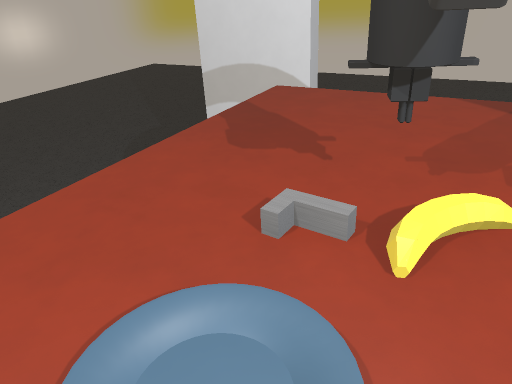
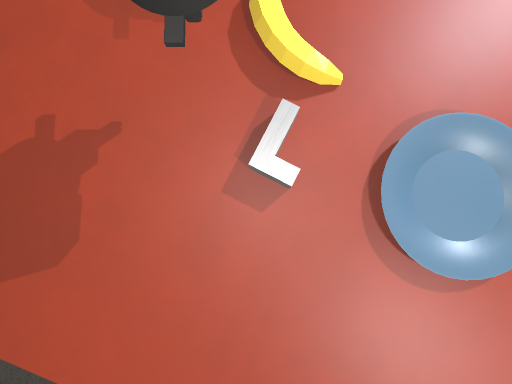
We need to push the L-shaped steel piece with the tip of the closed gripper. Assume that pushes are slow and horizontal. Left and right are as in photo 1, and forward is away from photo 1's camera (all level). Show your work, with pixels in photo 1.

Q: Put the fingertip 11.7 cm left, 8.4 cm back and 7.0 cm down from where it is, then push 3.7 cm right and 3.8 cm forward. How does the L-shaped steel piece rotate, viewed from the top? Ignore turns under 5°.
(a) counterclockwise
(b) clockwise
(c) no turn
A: Center of mass: (304, 214)
Path: (295, 229) to (329, 207)
Looking along the push, its line passes 1.0 cm right of the center of mass.
Pushing on the right turns it counterclockwise.
Answer: a
